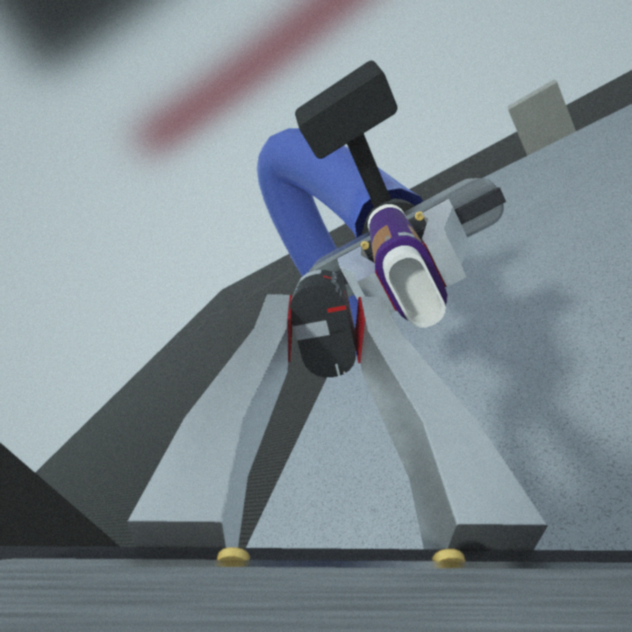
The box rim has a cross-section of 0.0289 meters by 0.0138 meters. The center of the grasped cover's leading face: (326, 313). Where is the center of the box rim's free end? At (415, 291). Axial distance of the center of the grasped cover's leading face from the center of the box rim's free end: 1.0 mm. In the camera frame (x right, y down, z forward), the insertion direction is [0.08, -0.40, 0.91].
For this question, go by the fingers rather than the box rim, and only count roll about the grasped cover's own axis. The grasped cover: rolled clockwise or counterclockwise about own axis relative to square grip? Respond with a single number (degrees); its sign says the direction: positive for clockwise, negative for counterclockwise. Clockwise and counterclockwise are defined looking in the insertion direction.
-15
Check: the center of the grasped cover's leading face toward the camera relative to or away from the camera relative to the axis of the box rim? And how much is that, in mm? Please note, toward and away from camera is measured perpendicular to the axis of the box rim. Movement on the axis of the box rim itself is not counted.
Away, 5 mm
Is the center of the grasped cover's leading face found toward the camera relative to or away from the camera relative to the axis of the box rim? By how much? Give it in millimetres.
Away, 5 mm
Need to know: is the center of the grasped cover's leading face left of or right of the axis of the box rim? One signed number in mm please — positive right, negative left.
-32
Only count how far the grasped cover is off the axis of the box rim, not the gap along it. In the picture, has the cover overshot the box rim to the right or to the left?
It has overshot to the left.
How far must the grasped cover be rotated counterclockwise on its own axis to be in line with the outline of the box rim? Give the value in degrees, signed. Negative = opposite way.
17
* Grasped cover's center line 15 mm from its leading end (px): (323, 331)
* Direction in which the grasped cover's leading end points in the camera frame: [0.08, -0.40, 0.91]
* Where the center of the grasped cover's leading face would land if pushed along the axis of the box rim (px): (326, 312)
